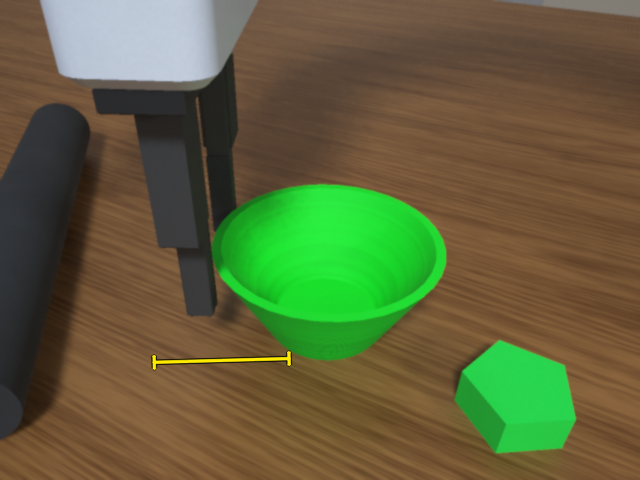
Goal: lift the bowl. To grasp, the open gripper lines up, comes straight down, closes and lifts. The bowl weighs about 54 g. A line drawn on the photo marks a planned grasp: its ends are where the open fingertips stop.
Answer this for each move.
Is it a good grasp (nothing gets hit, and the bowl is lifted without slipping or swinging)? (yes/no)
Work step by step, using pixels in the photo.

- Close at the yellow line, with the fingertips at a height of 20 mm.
Open fingertips: [154, 362] and [289, 358]
Way in: a finger hits the bowl at [289, 308].
Answer: no
